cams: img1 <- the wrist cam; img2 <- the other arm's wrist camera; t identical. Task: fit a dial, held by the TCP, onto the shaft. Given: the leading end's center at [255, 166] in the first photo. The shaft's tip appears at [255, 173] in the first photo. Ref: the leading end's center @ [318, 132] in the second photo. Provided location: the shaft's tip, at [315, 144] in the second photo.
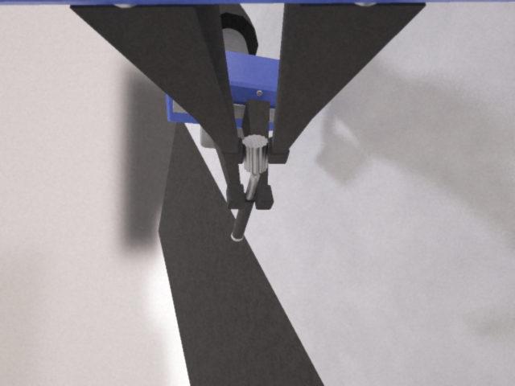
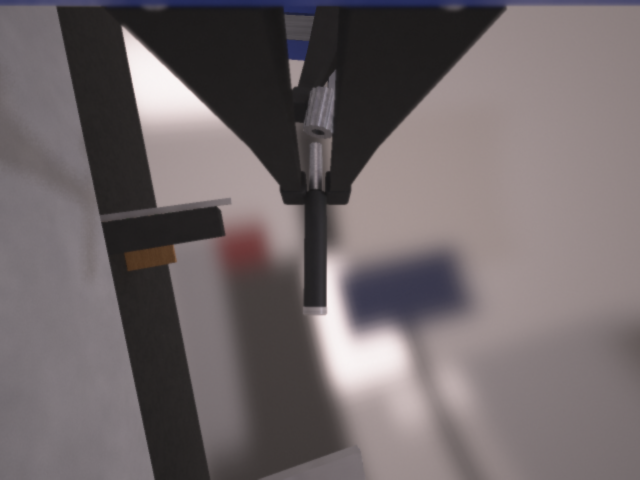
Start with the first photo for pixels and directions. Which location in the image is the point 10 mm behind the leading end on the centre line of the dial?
[255, 152]

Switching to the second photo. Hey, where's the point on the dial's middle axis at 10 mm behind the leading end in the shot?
[322, 111]

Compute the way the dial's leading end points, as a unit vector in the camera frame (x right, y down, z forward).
[-0.20, 0.98, -0.06]

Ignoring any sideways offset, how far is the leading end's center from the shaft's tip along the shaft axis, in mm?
5 mm

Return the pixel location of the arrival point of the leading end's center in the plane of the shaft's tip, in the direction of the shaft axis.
[318, 143]

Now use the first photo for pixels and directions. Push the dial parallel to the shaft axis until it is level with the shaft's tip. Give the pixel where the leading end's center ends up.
[253, 173]

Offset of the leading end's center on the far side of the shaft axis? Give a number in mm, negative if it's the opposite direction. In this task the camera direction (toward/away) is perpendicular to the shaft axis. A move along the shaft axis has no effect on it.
0

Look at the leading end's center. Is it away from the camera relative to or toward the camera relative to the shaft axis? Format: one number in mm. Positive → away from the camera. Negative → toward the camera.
0

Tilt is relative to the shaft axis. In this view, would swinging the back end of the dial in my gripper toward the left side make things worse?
Yes

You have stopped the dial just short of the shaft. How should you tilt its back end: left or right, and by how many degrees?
Right, 13.4°

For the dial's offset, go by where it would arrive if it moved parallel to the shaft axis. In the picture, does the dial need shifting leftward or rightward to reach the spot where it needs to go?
It needs shifting rightward.

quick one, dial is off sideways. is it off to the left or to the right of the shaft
to the left
